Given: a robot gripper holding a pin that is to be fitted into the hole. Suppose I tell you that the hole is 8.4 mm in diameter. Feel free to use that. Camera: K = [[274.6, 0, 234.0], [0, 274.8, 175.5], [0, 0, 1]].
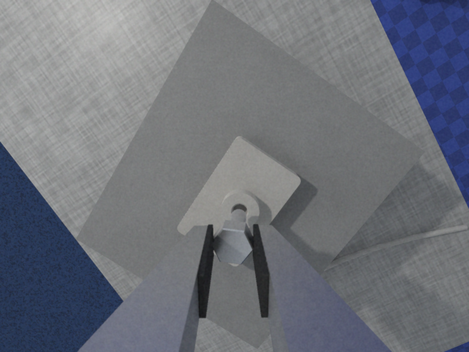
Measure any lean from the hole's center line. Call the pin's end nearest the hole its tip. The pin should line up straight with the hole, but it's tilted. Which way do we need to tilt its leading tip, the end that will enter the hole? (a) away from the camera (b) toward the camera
a
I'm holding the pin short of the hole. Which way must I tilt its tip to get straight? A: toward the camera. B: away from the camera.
B
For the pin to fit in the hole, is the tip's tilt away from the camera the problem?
No
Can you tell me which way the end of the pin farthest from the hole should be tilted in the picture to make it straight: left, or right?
Right
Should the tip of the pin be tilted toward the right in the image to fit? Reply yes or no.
no
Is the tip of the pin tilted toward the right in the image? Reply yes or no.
yes
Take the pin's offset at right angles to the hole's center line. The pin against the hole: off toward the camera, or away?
toward the camera
